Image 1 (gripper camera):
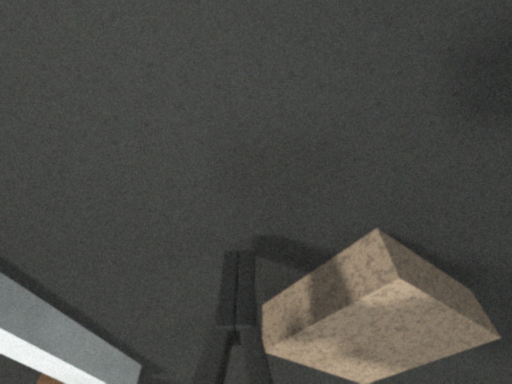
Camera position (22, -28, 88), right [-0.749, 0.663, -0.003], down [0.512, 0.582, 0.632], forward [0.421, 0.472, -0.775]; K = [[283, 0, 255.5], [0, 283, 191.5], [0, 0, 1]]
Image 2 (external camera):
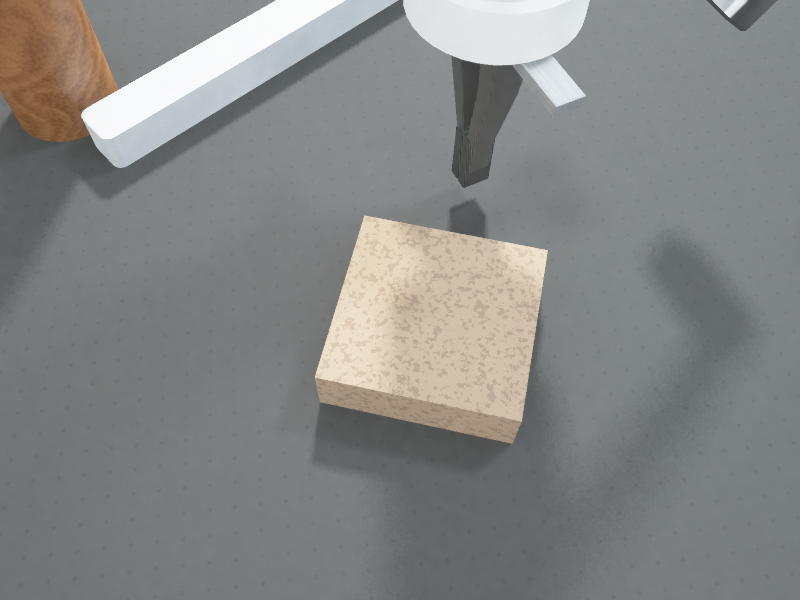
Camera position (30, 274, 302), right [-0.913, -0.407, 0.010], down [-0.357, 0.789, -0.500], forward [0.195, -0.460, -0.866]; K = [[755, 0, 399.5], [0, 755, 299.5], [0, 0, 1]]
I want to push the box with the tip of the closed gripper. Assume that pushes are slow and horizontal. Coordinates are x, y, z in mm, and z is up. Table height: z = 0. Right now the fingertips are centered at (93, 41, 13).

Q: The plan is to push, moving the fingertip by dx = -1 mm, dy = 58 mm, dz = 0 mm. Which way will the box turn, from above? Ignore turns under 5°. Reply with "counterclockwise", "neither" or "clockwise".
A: counterclockwise

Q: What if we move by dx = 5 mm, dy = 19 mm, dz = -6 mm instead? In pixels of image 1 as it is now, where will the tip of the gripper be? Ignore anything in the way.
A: (260, 274)

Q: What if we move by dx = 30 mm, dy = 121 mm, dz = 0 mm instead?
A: (332, 363)
